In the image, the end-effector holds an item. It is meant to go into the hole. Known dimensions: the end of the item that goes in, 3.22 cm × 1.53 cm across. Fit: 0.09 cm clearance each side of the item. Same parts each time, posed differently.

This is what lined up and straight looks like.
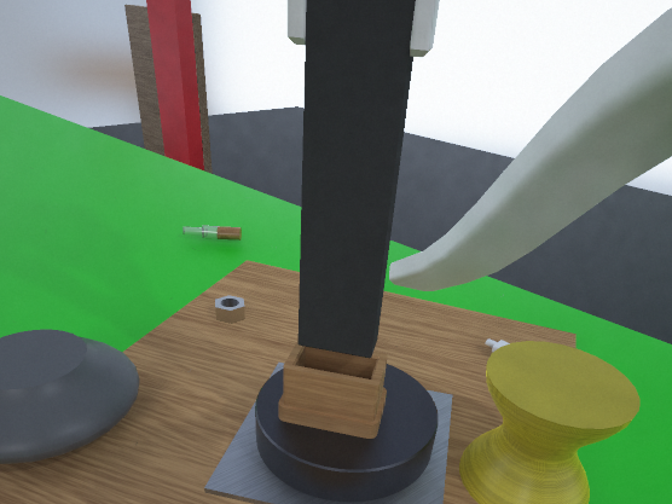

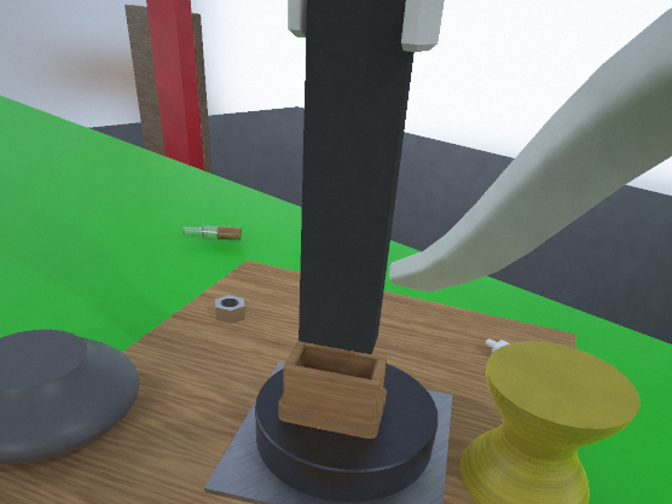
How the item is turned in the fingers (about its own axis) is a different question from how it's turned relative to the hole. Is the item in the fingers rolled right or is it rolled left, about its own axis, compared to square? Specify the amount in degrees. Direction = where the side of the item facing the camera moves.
Right, 18°

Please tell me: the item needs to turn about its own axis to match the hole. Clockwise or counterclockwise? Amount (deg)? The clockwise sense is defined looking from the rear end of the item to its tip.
0°

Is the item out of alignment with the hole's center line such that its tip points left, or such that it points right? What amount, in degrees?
0°
